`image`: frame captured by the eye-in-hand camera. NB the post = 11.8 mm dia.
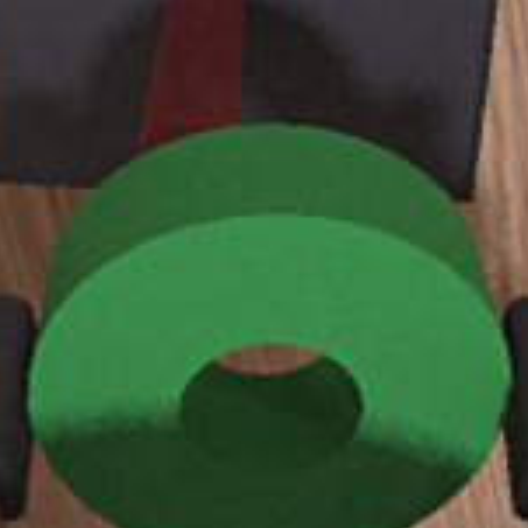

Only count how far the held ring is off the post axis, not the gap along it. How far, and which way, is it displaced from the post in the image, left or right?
9.2 mm right
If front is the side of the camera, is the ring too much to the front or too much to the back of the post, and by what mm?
Too much to the front, 1.5 mm.
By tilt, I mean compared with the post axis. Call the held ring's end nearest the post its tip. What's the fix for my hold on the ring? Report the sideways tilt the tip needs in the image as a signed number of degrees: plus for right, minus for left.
2.3°
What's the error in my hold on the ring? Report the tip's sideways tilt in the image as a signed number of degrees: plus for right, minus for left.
-2.3°
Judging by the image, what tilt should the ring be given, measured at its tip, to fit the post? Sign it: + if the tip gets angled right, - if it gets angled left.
2.3°
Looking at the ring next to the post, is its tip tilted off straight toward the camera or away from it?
Its tip is tilted off toward the camera.
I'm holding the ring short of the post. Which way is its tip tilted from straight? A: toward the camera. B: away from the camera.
A
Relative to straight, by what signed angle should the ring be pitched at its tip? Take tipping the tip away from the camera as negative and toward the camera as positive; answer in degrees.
-4.2°
